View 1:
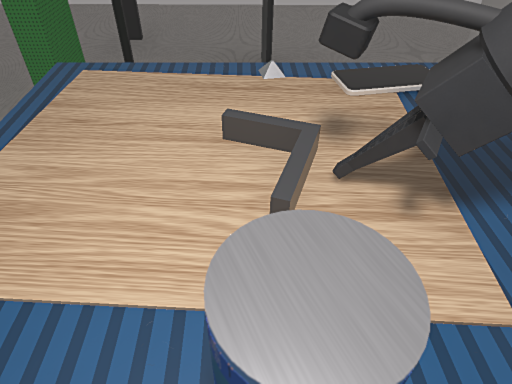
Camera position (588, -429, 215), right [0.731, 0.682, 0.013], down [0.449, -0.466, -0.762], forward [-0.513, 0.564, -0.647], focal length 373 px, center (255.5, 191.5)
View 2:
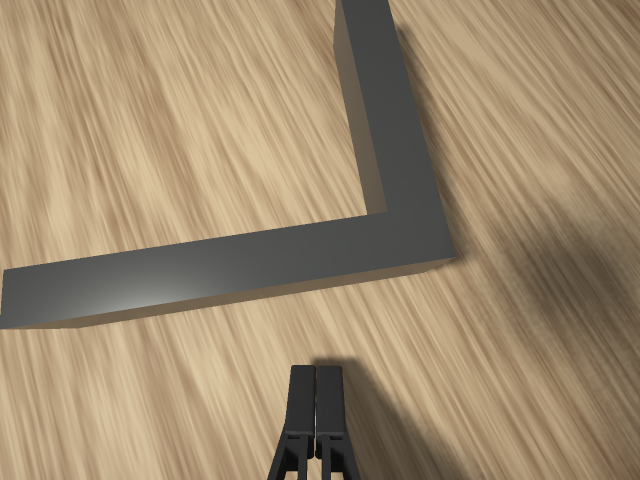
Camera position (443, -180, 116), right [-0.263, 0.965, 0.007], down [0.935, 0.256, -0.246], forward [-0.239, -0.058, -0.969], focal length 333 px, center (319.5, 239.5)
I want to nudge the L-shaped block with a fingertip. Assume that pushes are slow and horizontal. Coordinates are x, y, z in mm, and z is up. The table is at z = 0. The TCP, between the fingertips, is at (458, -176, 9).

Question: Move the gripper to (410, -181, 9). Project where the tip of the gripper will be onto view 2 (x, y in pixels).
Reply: (341, 224)

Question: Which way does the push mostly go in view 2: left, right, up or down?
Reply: up

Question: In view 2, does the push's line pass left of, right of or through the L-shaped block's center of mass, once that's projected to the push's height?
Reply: Right of it

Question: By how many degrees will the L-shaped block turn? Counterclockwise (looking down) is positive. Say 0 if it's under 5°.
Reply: 6
